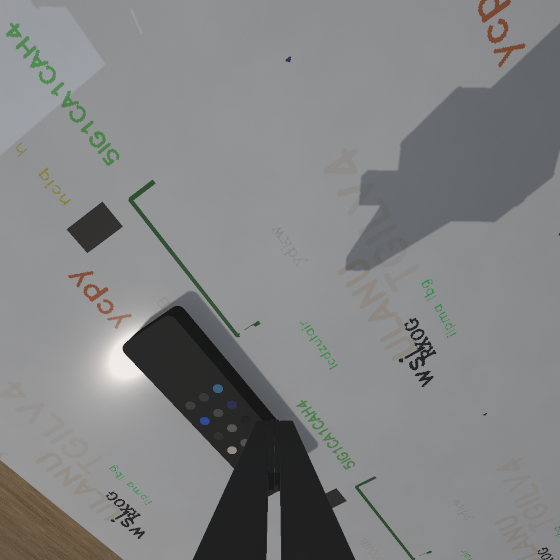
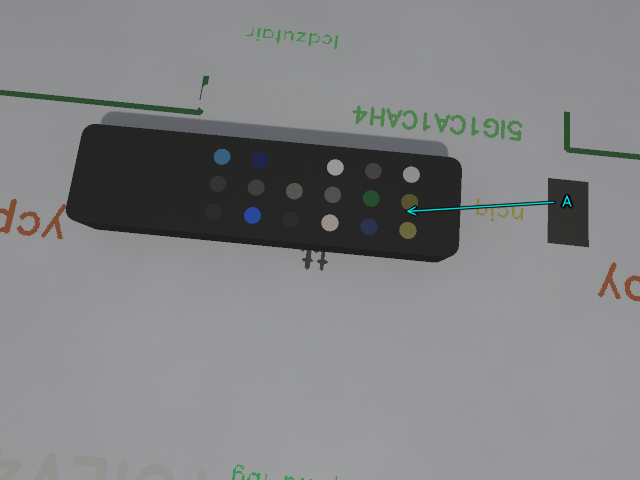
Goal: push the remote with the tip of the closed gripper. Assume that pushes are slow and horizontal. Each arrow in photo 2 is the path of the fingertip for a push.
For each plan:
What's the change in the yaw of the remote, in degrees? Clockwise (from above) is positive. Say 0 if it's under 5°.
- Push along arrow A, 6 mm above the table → 0
